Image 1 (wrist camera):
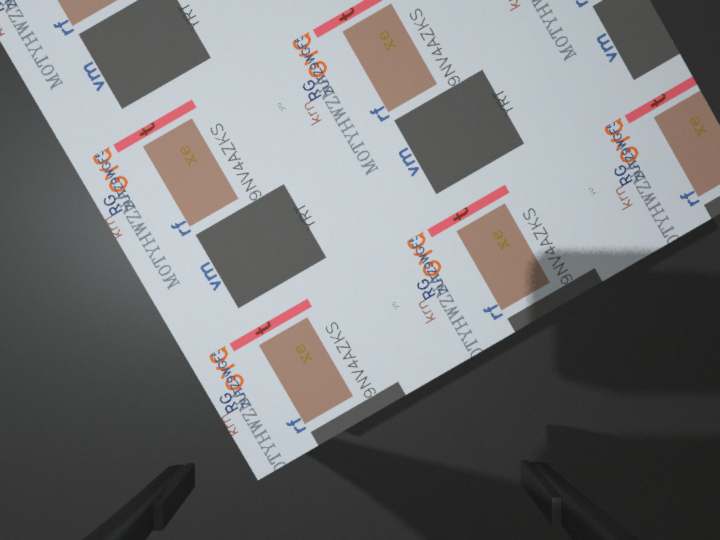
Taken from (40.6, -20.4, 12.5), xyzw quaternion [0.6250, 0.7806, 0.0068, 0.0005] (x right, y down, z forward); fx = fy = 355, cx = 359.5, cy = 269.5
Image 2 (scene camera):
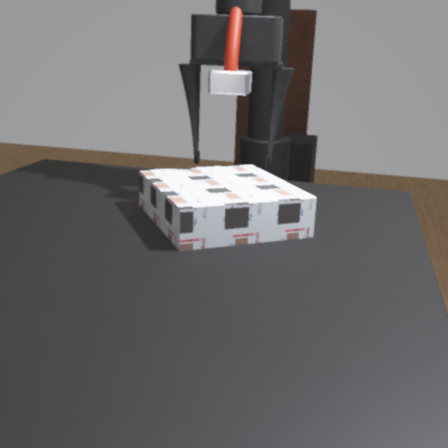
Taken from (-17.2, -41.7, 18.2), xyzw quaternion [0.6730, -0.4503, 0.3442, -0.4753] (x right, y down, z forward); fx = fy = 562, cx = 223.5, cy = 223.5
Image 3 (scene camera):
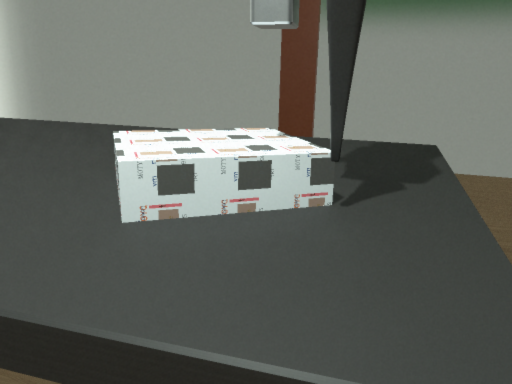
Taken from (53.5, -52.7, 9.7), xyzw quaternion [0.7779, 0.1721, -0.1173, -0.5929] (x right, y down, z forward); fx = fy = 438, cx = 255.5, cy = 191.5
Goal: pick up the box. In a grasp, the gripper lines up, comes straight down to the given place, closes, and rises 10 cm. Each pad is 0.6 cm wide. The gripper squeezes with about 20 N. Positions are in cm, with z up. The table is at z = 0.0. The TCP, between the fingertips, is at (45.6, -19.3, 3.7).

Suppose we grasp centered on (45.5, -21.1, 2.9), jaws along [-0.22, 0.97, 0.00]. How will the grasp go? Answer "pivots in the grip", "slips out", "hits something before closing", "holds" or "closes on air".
slips out
